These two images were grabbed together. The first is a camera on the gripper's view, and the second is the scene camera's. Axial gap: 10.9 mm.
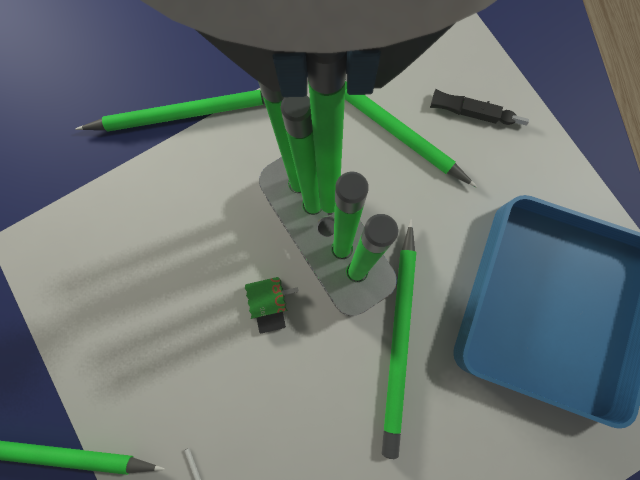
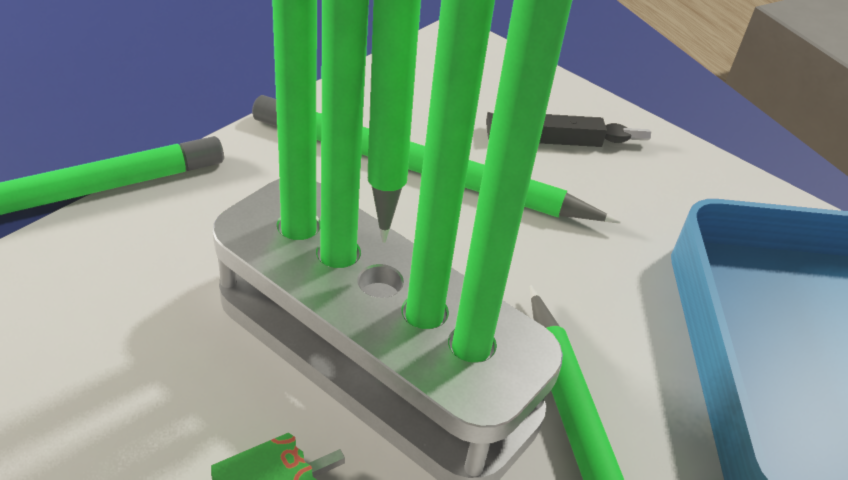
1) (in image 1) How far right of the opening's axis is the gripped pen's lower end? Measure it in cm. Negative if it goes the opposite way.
0.2
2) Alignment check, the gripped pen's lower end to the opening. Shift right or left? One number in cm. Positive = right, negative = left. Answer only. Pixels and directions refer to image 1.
-0.2
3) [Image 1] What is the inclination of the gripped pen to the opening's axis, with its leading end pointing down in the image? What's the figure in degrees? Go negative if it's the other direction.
3
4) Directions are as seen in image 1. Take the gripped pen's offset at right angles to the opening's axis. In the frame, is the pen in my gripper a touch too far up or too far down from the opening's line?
up
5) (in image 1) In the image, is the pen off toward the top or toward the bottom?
Top
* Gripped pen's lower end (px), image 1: (329, 215)
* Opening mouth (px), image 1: (327, 226)
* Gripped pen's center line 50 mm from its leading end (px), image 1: (329, 185)
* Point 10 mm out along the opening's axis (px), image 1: (327, 222)
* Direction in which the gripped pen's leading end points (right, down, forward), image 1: [0.03, 0.22, 0.97]
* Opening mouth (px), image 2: (380, 280)
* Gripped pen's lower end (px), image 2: (383, 241)
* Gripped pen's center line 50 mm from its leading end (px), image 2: (392, 82)
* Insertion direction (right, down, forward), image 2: [-0.08, 0.72, 0.69]
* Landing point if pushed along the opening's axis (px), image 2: (381, 269)
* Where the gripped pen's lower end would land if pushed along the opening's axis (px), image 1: (329, 219)
